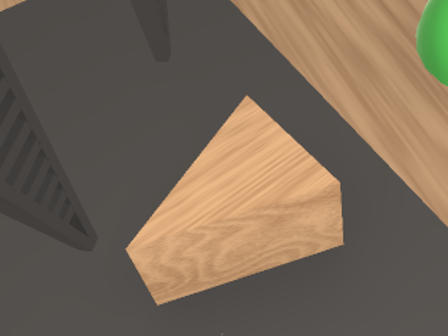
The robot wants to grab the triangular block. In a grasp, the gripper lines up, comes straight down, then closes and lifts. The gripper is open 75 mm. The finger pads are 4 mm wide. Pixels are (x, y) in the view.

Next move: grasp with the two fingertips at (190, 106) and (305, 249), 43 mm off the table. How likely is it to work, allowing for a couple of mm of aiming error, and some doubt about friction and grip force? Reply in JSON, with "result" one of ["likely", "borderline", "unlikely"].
{"result": "borderline"}
